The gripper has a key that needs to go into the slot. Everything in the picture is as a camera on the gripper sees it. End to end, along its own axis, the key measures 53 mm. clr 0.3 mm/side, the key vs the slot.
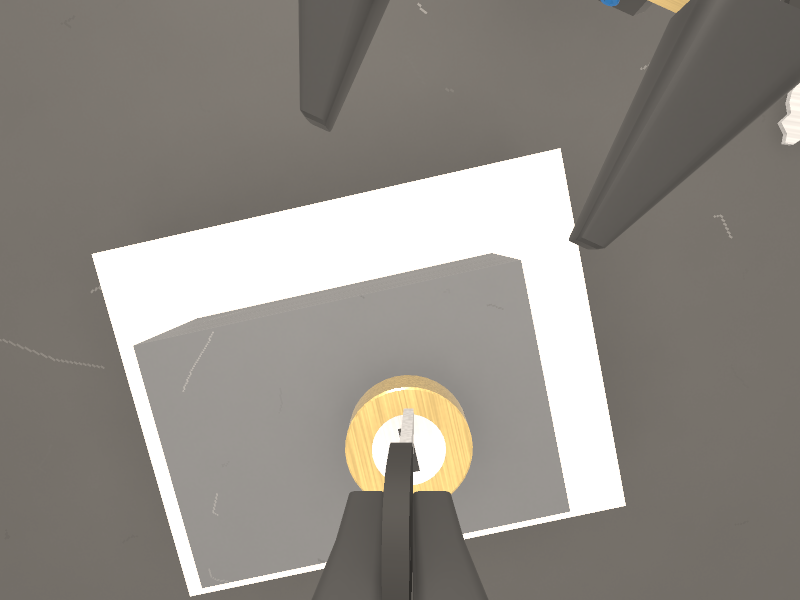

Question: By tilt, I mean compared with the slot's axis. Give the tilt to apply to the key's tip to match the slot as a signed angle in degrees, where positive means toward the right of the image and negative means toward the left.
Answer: -2°

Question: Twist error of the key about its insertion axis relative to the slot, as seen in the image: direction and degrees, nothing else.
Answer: clockwise 13°

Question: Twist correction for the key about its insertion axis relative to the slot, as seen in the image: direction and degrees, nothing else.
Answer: counterclockwise 13°

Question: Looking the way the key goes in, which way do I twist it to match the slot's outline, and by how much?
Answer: Counterclockwise, 13°

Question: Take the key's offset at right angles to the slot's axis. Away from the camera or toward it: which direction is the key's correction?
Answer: Away from the camera.

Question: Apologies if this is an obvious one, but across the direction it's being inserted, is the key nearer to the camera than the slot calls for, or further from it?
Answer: nearer
